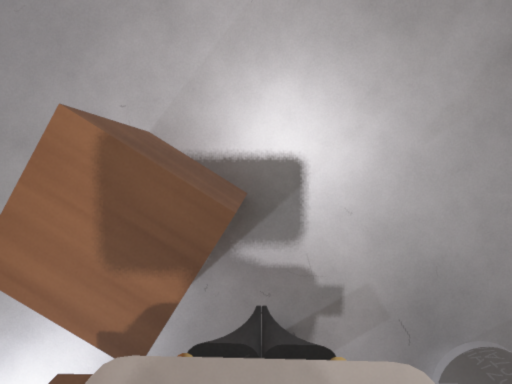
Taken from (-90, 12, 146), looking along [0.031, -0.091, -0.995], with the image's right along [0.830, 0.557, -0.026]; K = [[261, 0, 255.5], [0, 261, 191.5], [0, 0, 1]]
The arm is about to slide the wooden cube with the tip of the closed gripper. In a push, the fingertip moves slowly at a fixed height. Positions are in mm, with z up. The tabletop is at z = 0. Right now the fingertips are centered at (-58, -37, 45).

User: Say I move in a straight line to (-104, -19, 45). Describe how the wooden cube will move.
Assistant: It slides, and turns counterclockwise by about 25° (seen from above).
